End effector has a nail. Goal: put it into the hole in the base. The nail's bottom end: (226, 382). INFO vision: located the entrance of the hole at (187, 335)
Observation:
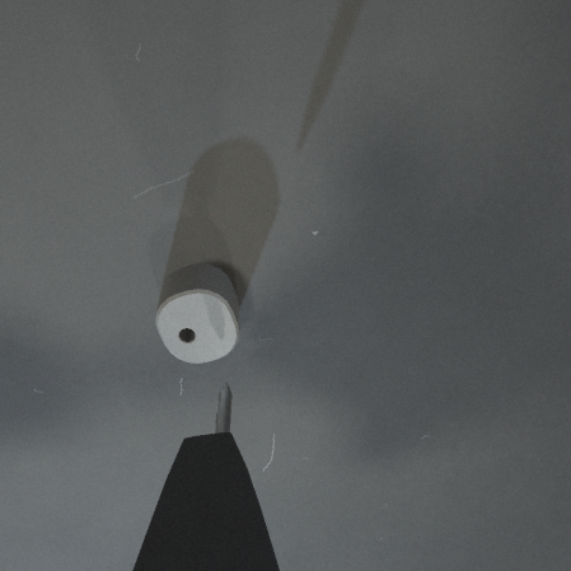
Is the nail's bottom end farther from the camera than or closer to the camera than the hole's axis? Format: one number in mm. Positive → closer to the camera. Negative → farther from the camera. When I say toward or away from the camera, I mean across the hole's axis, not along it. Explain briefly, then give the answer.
Leading end at (226, 382), hole at (187, 335)
Gap along the axis ≈ 9.7 mm
Pushed straight in, it lands at (226, 363)
Its miss has a component of 25.3 px farther from the camera
Scale that way ≈ 2.69 px/mm
Offset = 25.3 / 2.69 = 9.4 mm
Answer: -9.4

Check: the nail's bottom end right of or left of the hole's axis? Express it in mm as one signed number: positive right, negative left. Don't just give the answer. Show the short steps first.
Leading end at (226, 382), hole at (187, 335)
Gap along the axis ≈ 9.7 mm
Pushed straight in, it lands at (226, 363)
Its miss has a component of 41.0 px right
Scale that way ≈ 3.27 px/mm
Offset = 41.0 / 3.27 = 12.5 mm
Answer: 12.5

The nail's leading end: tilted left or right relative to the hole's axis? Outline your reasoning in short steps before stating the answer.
Leading end at (226, 382)
20 mm back along its center line: (222, 429)
If it were straight, that would be at (226, 429)
The difference has a component of 3.8 px left
At about 3.69 px/mm, that's 3.8 / 3.69 = 1.0 mm
Its tail end leans asin(1.0 / 20) = 3° that way, so its leading end points right
Answer: right

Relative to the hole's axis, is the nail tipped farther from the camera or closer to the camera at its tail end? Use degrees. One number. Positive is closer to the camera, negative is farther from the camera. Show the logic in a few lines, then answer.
Leading end at (226, 382)
20 mm back along its center line: (222, 429)
If it were straight, that would be at (226, 429)
The difference has a component of 0.4 px farther from the camera
At about 2.67 px/mm, that's 0.4 / 2.67 = 0.1 mm
Its tail end leans asin(0.1 / 20) = 0° that way
Answer: 0
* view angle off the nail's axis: 39°
